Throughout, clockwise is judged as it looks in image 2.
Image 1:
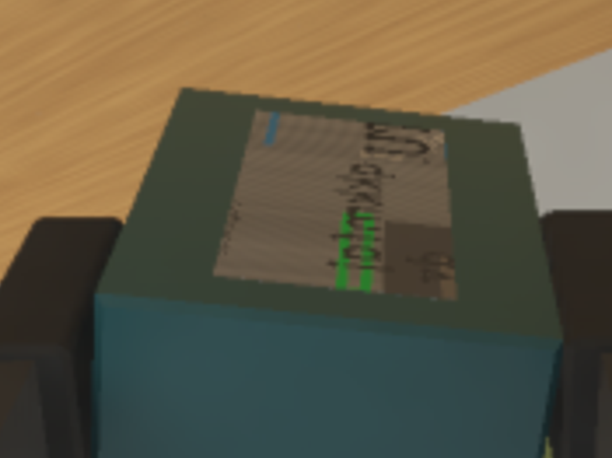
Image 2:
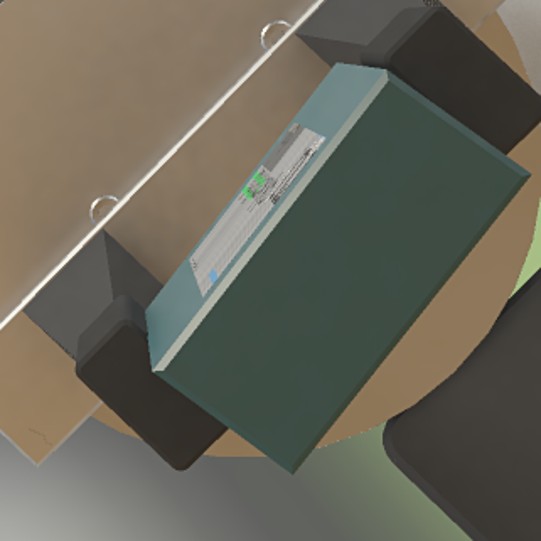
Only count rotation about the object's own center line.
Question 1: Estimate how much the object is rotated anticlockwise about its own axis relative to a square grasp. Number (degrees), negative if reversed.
+7
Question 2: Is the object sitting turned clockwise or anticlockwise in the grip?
Anticlockwise
